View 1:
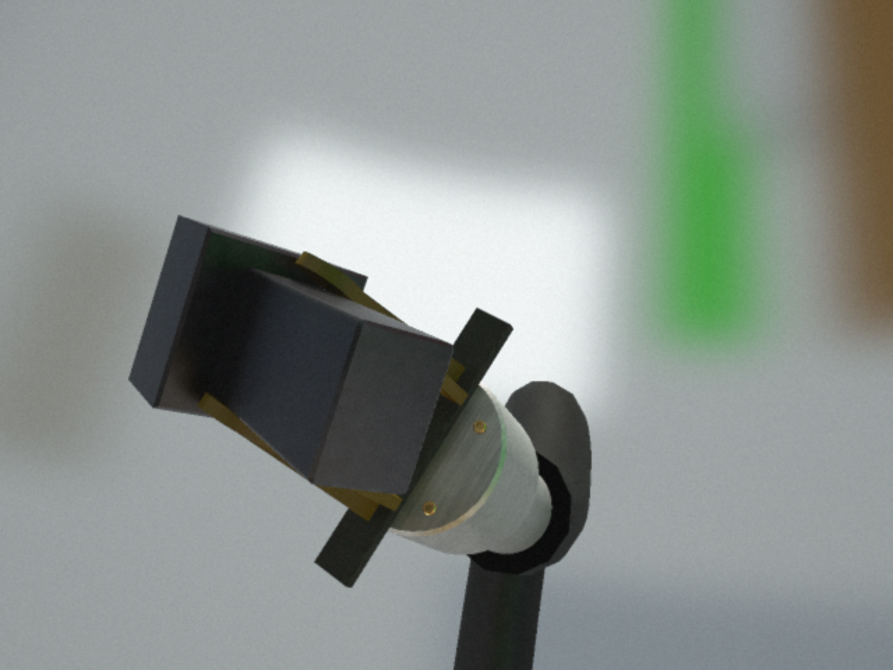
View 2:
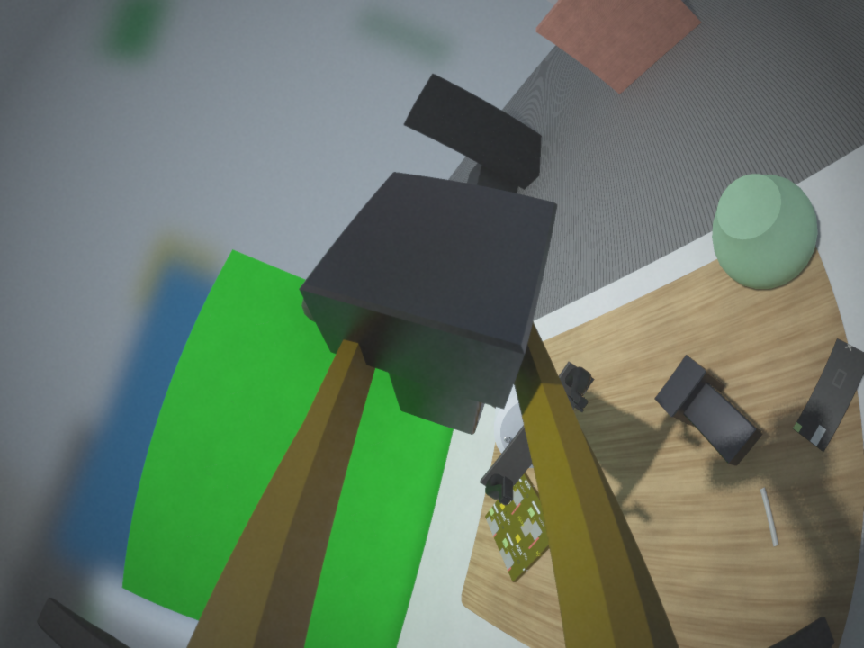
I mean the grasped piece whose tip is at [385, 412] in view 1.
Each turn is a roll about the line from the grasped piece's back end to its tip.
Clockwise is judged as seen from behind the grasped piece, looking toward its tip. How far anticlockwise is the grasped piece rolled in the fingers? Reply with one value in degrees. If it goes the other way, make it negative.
-19

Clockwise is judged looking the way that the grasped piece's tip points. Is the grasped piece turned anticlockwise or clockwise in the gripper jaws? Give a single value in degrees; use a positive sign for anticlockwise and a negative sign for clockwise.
-19
